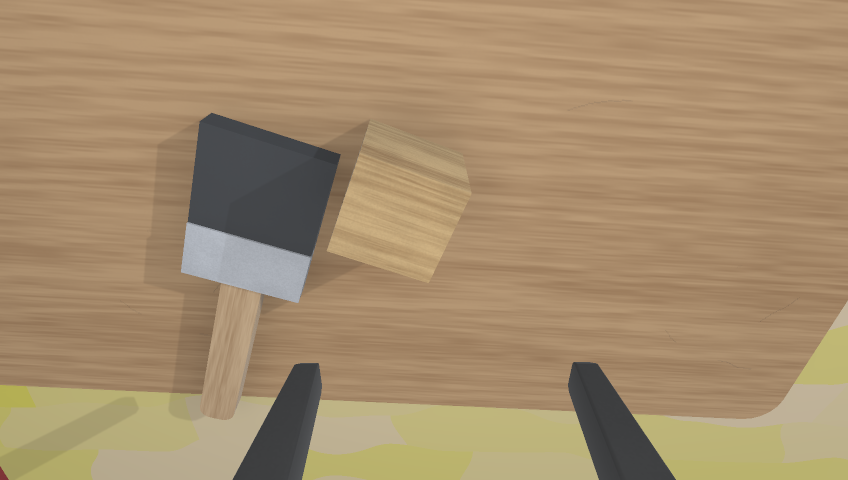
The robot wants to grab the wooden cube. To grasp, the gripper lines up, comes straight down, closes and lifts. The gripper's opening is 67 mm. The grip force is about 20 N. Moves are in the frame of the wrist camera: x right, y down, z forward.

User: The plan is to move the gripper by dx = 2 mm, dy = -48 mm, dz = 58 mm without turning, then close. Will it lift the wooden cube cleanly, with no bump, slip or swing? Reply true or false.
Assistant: false

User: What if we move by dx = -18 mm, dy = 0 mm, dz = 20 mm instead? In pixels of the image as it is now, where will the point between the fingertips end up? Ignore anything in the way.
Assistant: [383, 356]

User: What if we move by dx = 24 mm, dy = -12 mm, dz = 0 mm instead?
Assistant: [534, 330]
